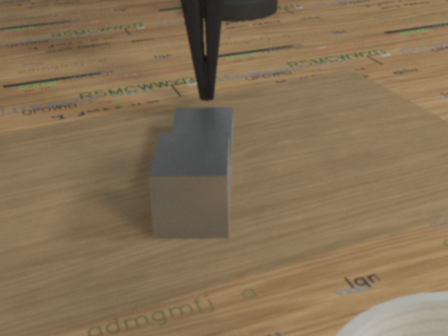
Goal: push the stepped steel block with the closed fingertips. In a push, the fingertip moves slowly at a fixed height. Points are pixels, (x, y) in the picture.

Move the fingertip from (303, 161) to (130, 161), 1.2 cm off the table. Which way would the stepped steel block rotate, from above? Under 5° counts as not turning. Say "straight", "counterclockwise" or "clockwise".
counterclockwise
